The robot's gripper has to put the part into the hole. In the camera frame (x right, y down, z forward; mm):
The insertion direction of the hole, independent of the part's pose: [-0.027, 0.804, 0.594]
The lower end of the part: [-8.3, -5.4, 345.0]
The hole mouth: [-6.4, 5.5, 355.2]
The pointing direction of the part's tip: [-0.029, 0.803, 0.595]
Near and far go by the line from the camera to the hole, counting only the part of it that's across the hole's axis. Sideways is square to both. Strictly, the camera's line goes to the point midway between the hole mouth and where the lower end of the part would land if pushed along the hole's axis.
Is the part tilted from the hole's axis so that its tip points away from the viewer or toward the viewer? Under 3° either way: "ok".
ok

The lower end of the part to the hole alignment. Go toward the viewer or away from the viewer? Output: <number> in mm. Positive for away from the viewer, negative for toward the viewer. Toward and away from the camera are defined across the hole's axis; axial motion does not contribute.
1.6

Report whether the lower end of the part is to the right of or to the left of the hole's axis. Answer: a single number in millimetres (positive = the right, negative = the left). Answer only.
-2.4
